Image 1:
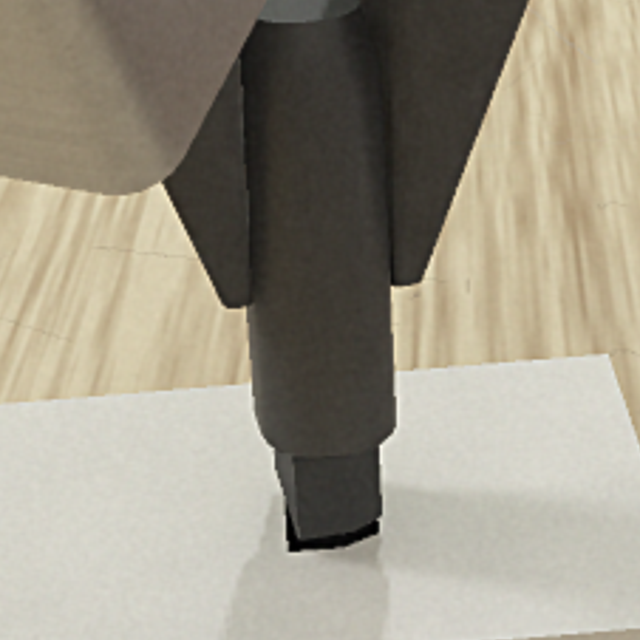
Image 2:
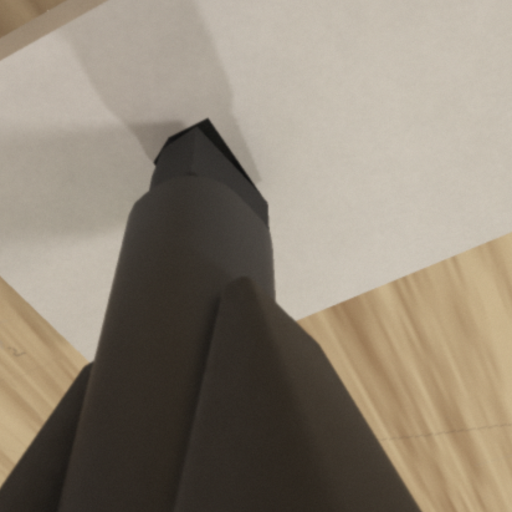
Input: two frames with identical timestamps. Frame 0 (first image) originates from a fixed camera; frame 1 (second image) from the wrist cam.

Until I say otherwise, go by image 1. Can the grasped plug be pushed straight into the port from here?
No. Roll the grasped plug 8 degrees clockwise, as seen from its tail end. Then slide it straight in.
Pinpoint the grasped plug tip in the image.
[329, 499]
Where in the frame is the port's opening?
[331, 510]
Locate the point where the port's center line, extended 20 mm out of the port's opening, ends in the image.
[315, 318]
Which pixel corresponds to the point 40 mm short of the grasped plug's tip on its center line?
[305, 97]
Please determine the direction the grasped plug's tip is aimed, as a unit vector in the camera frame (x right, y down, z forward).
[0.04, 0.90, 0.44]
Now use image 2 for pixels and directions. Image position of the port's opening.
[206, 176]
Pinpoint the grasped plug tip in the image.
[205, 182]
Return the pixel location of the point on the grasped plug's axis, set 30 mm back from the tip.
[184, 431]
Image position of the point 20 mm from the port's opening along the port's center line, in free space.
[199, 312]
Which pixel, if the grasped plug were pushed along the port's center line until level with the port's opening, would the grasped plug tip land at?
[205, 175]
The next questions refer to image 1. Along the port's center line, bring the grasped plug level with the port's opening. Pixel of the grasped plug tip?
[330, 511]
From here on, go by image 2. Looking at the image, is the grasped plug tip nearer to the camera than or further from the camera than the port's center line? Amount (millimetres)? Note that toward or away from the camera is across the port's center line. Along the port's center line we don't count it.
nearer, 0.1 mm
